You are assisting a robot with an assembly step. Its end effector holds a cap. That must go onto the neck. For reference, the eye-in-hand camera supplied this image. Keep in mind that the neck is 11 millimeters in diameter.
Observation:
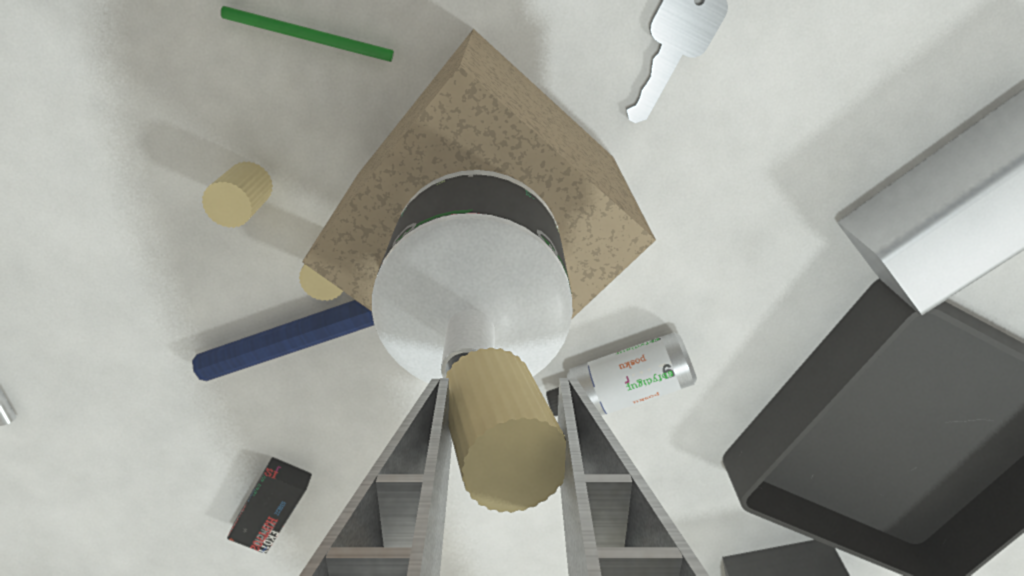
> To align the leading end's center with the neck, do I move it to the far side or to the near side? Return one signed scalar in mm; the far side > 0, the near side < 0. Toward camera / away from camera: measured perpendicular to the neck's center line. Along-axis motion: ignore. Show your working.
Leading end at [487, 389], neck at [467, 370]
Gap along the axis ≈ 8.0 mm
Pushed straight on, it lands at [488, 365]
Its miss has a component of 5.9 px to the near side
Scale that way ≈ 3.99 px/mm
Offset = 5.9 / 3.99 = 1.5 mm
Answer: 1.5
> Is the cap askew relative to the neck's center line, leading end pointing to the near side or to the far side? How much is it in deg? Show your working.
Leading end at [487, 389]
20 mm back along its center line: [509, 447]
If it were straight, that would be at [484, 460]
The difference has a component of 11.5 px to the near side
At about 4.55 px/mm, that's 11.5 / 4.55 = 2.5 mm
Its back end leans asin(2.5 / 20) = 7° that way, so its leading end points to the far side
Answer: far side, 7 deg
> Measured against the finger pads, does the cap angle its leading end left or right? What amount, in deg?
left, 12 deg
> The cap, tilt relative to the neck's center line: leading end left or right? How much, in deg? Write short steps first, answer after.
Leading end at [487, 389]
20 mm back along its center line: [509, 447]
If it were straight, that would be at [484, 460]
The difference has a component of 24.6 px right
At about 5.91 px/mm, that's 24.6 / 5.91 = 4.2 mm
Its back end leans asin(4.2 / 20) = 12° that way, so its leading end points left
Answer: left, 12 deg
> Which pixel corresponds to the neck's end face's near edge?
[468, 348]
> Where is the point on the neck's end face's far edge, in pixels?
[465, 392]
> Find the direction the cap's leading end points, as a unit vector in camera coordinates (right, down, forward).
[-0.22, -0.35, 0.91]
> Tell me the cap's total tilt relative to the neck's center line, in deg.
14 deg
